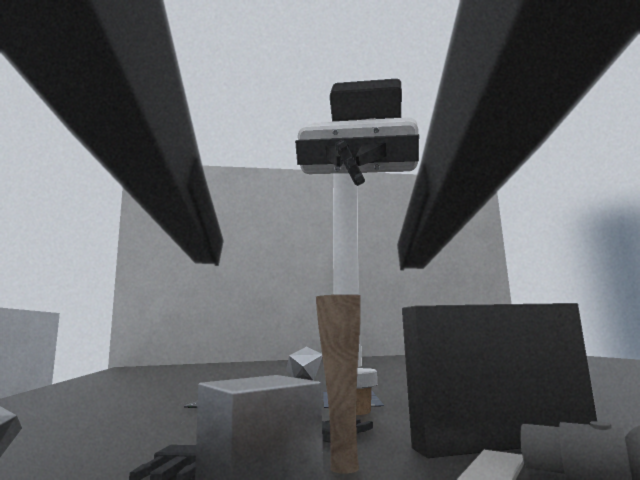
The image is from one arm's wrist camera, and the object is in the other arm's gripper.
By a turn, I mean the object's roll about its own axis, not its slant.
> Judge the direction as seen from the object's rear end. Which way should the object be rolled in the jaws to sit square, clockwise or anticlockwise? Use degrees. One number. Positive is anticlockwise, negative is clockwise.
27

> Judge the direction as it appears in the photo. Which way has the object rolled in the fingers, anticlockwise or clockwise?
anticlockwise
